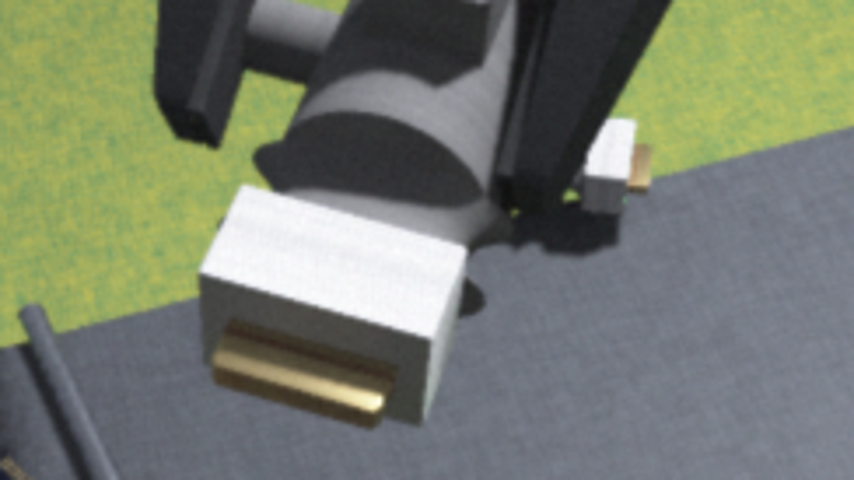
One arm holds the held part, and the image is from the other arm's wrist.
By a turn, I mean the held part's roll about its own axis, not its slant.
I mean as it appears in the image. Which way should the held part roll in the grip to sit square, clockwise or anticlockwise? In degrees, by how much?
5 degrees anticlockwise

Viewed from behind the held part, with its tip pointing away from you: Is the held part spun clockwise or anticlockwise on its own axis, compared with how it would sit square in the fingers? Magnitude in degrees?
5 degrees anticlockwise
